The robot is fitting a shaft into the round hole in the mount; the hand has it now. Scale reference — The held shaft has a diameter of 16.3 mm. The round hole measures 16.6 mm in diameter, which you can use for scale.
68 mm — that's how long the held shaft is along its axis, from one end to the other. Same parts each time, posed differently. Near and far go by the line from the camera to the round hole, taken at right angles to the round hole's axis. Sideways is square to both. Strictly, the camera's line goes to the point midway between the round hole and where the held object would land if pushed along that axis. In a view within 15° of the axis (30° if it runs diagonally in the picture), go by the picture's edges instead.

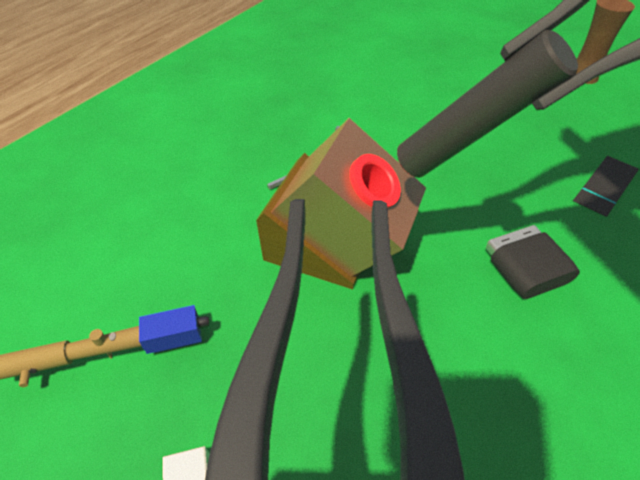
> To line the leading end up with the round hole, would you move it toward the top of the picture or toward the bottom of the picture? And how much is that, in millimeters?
1.8 mm up
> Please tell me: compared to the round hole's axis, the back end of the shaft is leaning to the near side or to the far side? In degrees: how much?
0.0°
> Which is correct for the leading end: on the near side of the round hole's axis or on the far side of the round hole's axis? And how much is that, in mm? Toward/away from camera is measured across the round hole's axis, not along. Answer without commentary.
0.8 mm to the far side
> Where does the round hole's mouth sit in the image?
(378, 179)
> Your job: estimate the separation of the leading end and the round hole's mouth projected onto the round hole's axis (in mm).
19.0

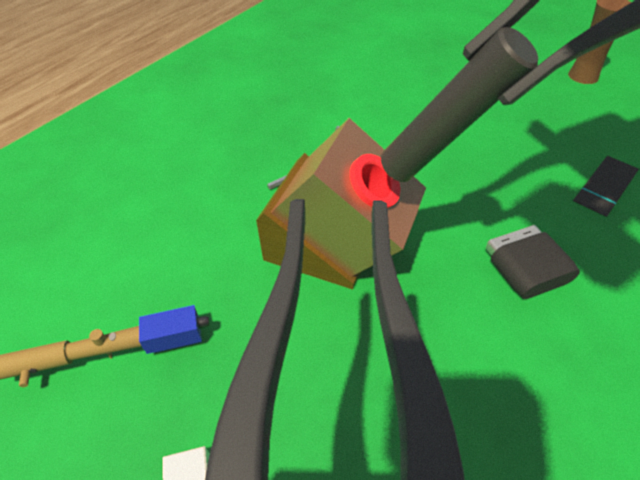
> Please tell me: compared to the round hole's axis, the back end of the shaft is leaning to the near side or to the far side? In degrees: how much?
1.5° to the near side
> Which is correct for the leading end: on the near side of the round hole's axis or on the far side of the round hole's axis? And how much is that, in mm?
0.1 mm to the near side
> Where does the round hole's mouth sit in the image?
(378, 179)
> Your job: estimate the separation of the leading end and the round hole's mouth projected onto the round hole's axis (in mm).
11.8

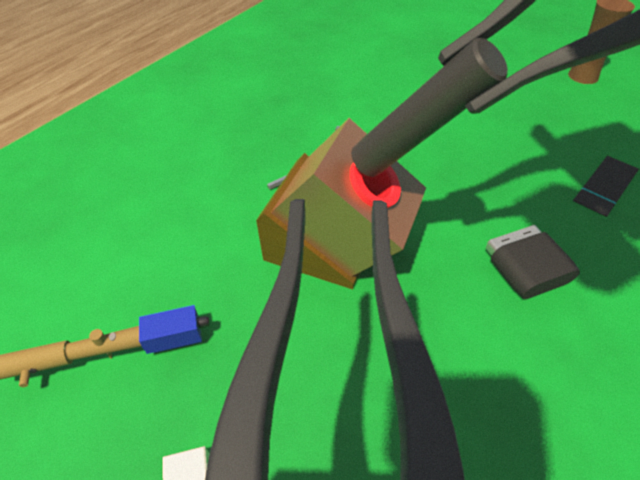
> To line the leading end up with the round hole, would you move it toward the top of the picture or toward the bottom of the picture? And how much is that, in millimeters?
9.7 mm down
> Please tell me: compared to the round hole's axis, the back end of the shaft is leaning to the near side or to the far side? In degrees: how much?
0.0°
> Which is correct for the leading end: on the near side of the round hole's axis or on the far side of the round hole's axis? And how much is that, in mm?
2.6 mm to the near side
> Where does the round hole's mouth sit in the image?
(378, 179)
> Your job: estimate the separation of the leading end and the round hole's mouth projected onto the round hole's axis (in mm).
2.9

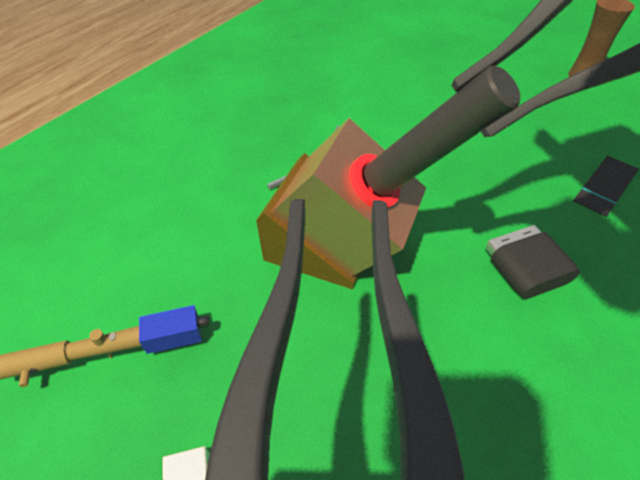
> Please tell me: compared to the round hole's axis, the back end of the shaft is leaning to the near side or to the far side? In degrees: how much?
0.0°
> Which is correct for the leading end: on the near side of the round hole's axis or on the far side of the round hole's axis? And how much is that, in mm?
0.1 mm to the near side
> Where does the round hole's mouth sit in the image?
(378, 179)
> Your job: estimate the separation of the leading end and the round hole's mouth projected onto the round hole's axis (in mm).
0.2

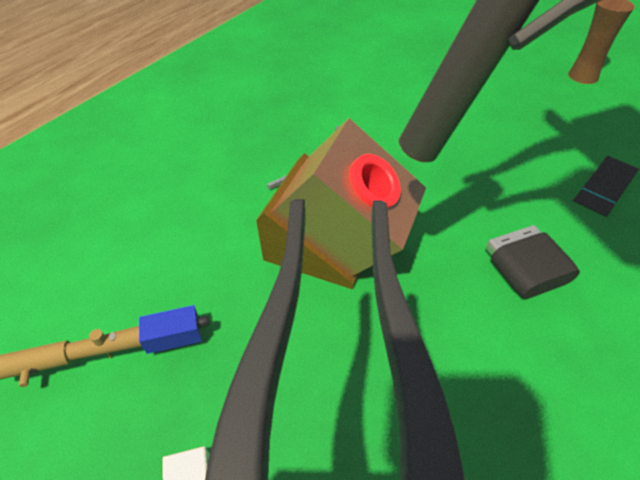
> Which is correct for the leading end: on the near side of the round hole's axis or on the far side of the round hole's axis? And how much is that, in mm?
4.8 mm to the near side
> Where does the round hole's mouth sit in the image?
(378, 179)
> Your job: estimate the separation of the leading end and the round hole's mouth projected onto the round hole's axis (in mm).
28.3

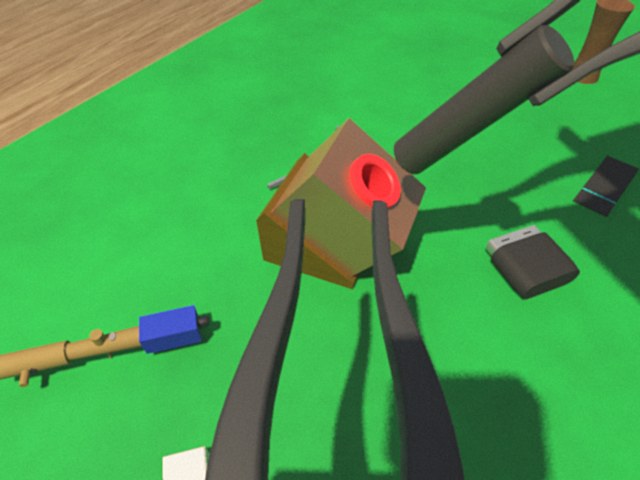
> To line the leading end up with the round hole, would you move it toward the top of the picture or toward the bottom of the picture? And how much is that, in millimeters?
0.0 mm
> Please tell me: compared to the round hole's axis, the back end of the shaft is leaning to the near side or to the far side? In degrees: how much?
0.0°
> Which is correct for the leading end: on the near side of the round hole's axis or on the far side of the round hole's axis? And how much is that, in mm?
0.0 mm
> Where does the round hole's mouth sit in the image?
(378, 179)
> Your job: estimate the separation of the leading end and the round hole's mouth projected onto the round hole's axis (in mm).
19.2

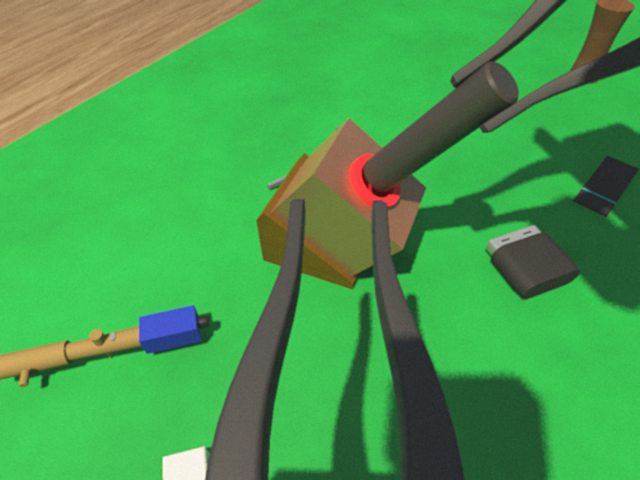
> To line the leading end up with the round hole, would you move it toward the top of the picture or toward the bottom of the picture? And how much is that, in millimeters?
1.5 mm down
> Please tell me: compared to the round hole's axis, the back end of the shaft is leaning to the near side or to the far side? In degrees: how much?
0.0°
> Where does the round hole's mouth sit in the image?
(378, 179)
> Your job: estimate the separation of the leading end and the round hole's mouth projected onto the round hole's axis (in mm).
0.2
